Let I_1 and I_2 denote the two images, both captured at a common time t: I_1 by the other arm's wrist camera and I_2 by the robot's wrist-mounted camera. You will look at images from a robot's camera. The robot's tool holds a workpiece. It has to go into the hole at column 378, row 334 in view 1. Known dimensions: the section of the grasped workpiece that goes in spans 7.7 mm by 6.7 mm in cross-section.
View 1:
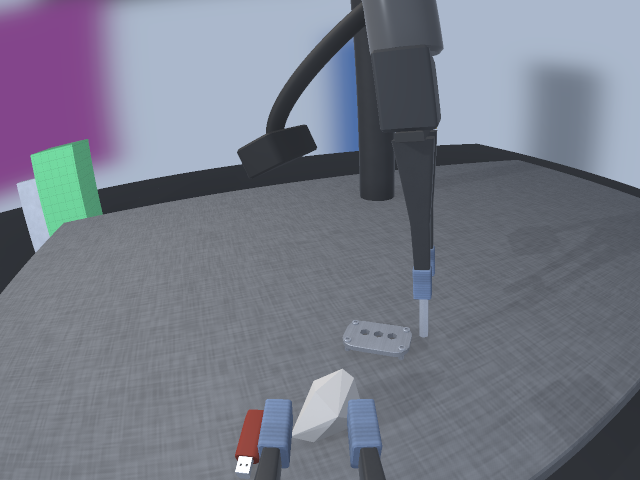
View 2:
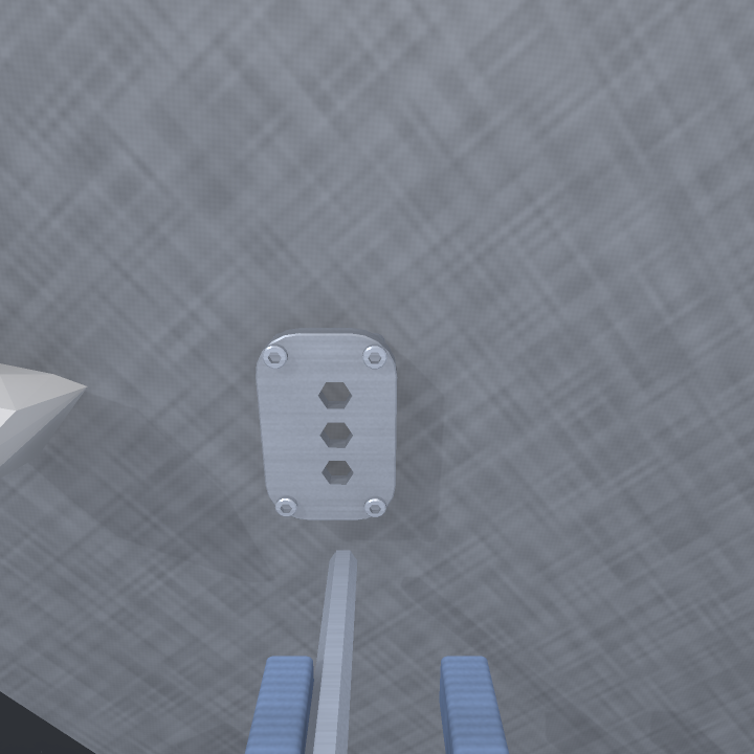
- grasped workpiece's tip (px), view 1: (423, 335)
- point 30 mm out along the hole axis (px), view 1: (379, 303)
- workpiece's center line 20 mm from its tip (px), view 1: (423, 314)
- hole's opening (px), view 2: (336, 435)
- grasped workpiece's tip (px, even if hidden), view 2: (343, 559)
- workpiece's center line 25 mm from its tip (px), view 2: (337, 623)
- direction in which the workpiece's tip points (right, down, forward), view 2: [0.00, -0.30, 0.95]
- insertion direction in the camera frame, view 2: [0.01, -0.40, 0.92]
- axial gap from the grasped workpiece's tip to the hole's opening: 4.4 mm
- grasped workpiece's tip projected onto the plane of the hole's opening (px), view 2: (344, 549)
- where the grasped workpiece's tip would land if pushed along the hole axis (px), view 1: (423, 339)
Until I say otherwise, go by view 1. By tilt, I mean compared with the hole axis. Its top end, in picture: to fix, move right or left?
right
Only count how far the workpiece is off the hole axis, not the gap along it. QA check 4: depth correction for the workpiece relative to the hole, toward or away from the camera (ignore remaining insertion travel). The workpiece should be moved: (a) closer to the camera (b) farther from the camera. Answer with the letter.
b
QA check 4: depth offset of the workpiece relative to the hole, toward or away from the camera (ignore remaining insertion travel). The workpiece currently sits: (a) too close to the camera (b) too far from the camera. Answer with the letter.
a
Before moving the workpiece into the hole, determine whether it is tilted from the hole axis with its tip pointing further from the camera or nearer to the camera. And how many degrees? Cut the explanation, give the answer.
1.1° nearer
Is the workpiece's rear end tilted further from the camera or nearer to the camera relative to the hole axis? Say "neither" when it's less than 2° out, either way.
neither
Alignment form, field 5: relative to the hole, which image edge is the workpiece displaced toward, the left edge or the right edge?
Right edge
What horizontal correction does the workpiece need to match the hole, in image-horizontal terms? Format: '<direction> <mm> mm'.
left 36.7 mm
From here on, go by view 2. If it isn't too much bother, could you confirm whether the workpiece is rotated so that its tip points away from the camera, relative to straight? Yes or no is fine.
Yes
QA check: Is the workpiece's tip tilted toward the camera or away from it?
The tip is tilted 5.8° away from the camera.
